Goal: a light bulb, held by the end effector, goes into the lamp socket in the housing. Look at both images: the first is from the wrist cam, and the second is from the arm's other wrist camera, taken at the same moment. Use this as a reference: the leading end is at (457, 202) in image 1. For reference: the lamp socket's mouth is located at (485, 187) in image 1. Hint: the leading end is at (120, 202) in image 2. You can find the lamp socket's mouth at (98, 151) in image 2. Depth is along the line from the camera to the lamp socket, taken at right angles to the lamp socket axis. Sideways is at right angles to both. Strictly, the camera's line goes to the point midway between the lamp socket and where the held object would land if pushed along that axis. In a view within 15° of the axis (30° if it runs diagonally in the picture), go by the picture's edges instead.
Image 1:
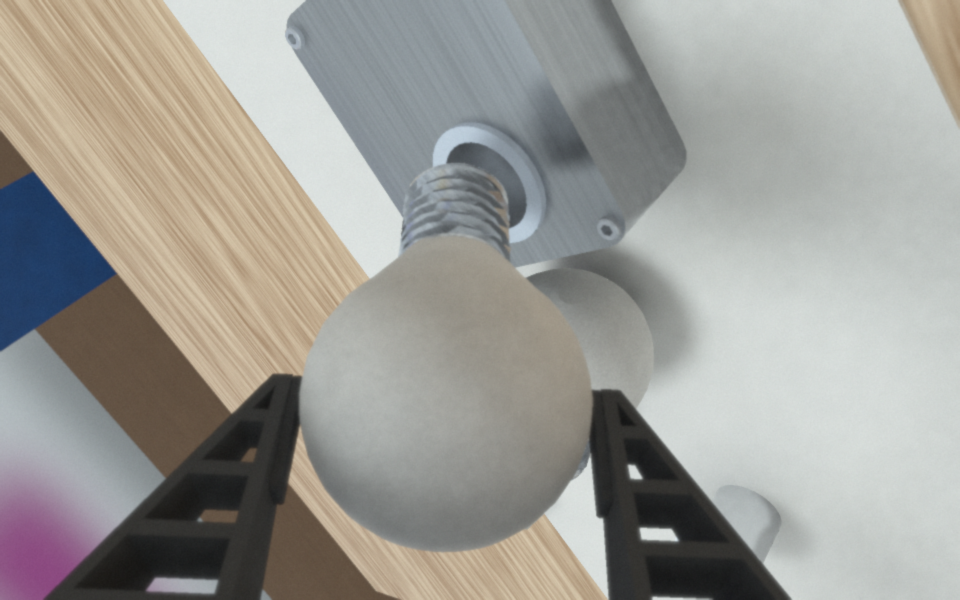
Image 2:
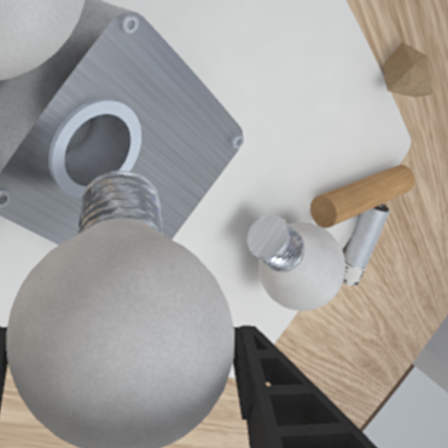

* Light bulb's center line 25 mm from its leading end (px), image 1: (453, 275)
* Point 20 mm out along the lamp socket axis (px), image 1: (439, 226)
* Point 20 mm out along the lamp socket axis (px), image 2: (133, 175)
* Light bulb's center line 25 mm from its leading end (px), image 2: (120, 252)
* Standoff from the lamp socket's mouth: 18.4 mm
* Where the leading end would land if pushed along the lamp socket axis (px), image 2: (89, 178)
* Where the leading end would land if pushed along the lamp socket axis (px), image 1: (500, 165)
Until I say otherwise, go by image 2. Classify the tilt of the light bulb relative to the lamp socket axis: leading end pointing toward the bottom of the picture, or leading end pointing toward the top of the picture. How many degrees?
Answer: Up, 26 degrees
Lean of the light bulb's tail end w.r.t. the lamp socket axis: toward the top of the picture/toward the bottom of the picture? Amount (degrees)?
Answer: Down, 26 degrees
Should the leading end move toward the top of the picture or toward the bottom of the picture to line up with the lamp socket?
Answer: Up
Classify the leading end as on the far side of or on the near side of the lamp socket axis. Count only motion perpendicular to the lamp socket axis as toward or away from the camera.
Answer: Far side
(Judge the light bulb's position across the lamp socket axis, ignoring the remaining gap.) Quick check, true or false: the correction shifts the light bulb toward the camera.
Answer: True
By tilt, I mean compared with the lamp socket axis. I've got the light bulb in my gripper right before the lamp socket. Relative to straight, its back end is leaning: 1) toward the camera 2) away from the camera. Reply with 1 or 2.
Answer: 1
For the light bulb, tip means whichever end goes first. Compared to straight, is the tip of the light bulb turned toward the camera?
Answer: No
